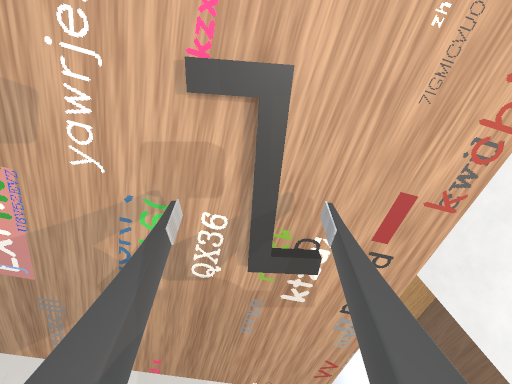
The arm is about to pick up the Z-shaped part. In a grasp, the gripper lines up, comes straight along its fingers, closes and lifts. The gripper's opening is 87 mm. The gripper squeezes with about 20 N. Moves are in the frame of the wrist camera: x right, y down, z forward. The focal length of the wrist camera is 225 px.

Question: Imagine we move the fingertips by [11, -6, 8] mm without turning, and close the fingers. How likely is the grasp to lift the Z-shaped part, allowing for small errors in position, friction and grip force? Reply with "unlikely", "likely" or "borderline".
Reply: borderline

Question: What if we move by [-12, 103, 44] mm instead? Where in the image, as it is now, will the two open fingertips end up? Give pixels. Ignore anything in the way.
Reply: [184, 331] and [292, 331]

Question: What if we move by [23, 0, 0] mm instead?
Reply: [218, 207] and [360, 209]

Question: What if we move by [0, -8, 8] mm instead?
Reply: [184, 193] and [319, 195]

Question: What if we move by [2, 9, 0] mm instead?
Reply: [184, 221] and [325, 223]

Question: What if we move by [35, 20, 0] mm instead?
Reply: [238, 239] and [378, 241]
